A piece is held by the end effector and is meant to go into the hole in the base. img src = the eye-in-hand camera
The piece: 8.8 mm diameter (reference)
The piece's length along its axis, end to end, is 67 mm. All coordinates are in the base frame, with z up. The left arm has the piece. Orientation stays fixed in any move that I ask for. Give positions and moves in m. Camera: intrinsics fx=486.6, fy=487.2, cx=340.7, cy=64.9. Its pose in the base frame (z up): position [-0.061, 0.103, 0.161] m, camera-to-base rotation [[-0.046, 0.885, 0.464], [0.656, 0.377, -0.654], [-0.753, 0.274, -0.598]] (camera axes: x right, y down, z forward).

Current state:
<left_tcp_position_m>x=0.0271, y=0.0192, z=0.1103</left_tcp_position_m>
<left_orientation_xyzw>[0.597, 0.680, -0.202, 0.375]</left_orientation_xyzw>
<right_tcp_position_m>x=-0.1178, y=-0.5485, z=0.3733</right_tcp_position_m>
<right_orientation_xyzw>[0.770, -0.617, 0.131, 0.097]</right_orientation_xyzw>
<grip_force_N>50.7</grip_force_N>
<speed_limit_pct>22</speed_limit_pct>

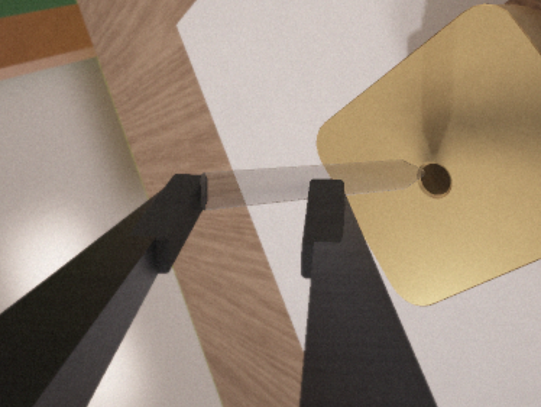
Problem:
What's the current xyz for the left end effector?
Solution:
x=0.0271, y=0.0192, z=0.1103
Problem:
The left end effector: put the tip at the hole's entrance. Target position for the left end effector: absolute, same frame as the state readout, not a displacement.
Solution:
x=0.0308, y=0.0212, z=0.1063
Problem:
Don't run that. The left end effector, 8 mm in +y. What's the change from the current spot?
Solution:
x=0.0000, y=0.0080, z=0.0000
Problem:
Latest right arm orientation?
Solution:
[0.770, -0.617, 0.131, 0.097]
